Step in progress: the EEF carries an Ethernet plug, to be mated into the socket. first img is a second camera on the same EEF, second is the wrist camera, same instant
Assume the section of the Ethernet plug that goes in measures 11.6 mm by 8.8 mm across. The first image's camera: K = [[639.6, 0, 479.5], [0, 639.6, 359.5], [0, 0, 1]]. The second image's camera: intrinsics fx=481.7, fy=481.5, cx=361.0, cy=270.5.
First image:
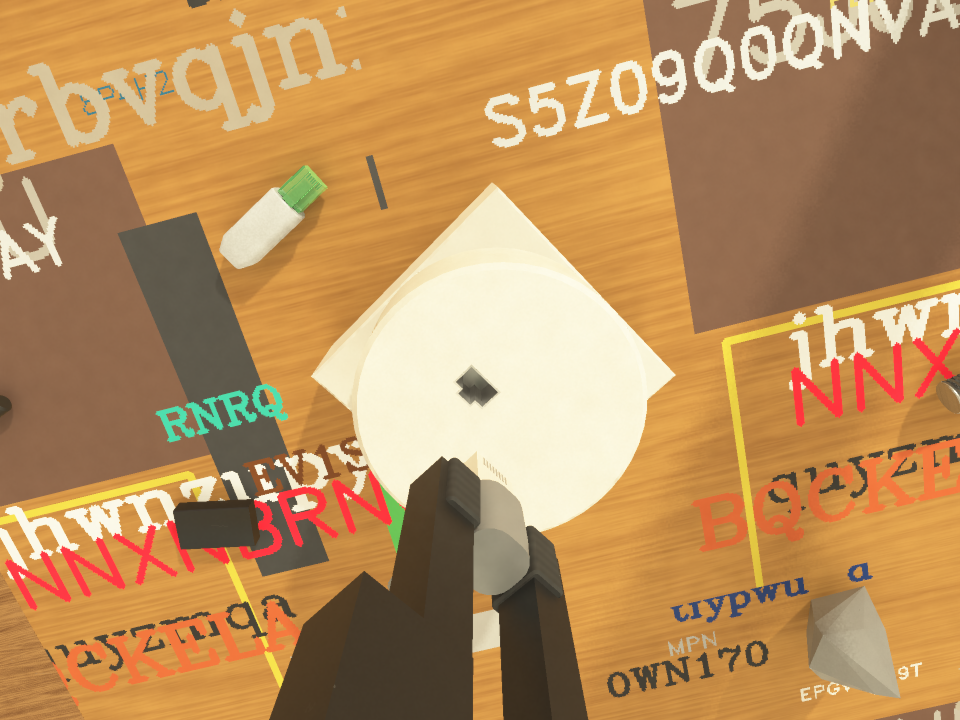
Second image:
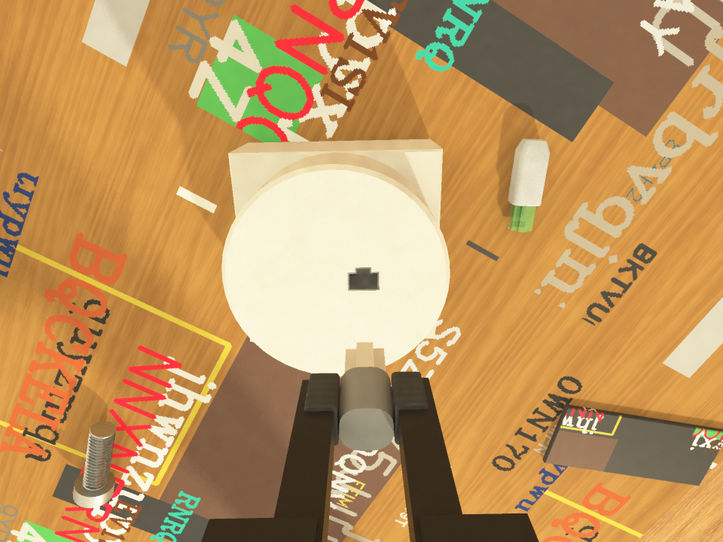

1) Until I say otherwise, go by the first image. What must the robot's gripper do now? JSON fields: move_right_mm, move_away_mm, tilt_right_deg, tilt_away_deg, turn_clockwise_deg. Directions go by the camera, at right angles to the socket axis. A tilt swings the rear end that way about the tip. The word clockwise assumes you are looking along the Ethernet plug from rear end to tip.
{"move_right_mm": -0.1, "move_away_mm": 0.1, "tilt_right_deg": 0, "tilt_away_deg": 0, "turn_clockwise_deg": 0}
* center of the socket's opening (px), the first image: [476, 387]
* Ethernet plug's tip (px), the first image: [484, 475]
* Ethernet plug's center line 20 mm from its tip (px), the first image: [487, 522]
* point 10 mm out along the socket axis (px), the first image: [477, 398]
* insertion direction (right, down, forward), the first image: [-0.03, -0.30, 0.95]
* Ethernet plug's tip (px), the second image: [365, 357]
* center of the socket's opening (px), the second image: [363, 281]
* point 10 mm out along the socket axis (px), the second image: [363, 290]
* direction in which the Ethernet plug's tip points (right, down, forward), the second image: [0.00, -0.36, 0.93]
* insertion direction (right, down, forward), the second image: [0.00, -0.36, 0.93]
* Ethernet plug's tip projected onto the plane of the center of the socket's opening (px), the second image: [363, 281]
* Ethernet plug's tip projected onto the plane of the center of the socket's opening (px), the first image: [477, 386]
